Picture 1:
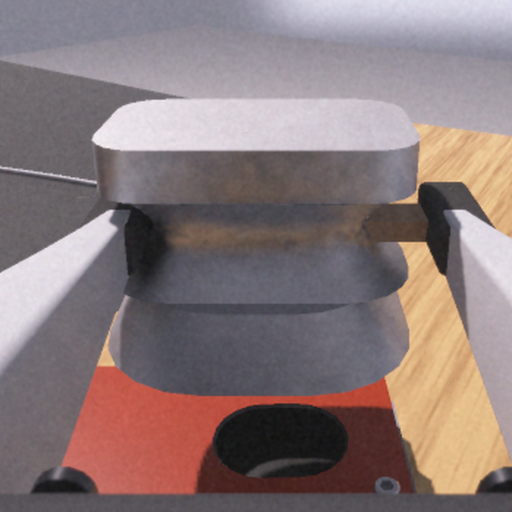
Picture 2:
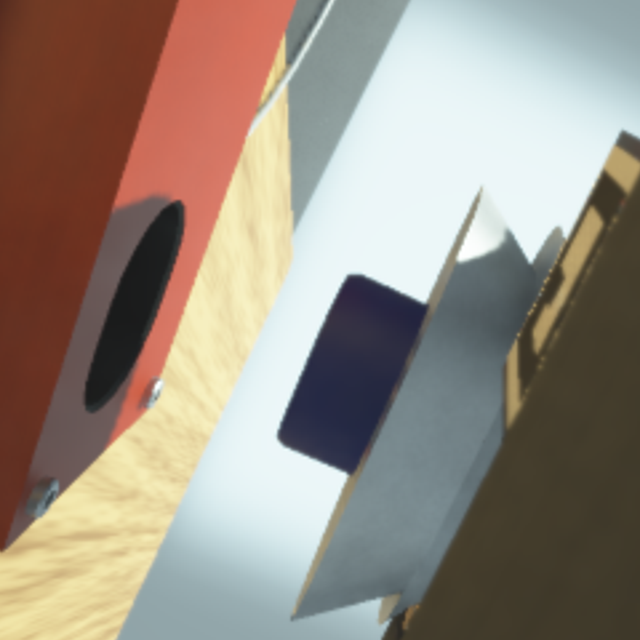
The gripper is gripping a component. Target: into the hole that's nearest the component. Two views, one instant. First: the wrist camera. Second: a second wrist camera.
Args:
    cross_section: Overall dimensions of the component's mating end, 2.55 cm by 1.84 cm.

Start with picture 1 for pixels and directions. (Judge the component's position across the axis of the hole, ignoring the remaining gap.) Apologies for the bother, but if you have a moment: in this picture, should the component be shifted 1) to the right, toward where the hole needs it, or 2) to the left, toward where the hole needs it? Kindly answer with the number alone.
1

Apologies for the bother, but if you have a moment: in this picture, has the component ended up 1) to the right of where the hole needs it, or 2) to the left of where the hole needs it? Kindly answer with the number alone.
2

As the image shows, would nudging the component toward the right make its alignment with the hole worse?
No
